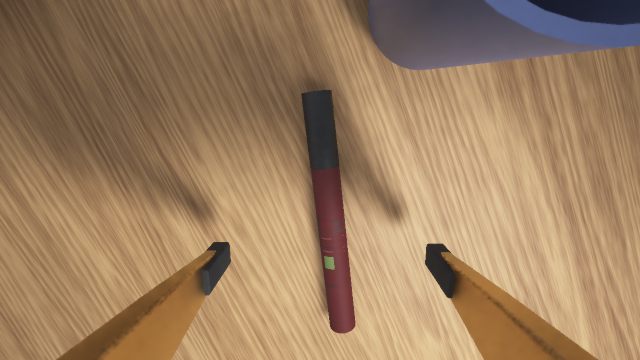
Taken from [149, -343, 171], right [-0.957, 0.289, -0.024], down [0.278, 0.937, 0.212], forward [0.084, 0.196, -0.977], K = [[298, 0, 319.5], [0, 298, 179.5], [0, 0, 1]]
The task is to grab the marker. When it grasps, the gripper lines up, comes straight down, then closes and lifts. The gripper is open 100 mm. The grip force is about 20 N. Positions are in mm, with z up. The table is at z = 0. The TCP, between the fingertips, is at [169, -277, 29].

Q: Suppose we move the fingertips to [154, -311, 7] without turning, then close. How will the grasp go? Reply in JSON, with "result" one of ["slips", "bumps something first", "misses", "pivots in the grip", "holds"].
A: {"result": "holds"}
